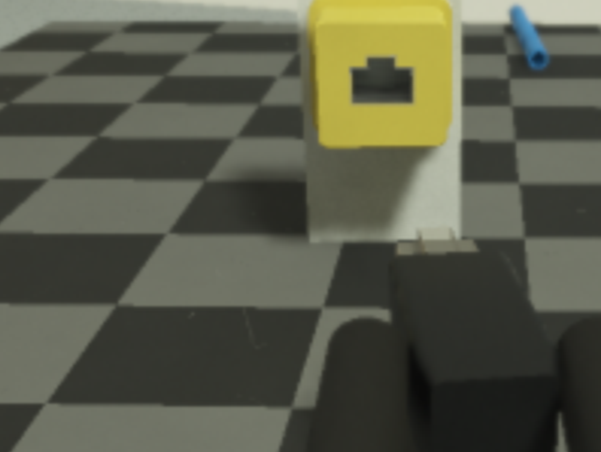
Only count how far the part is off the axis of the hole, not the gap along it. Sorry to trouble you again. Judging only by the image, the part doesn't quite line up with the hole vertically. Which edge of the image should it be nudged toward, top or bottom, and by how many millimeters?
Top, 12.1 mm
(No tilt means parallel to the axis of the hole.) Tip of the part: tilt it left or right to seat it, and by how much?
Right by 5°
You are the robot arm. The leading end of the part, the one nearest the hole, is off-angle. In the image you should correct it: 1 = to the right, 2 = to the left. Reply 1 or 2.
1
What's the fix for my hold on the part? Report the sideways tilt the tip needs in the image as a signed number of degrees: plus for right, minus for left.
5°
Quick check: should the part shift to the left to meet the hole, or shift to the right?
It should shift to the left.
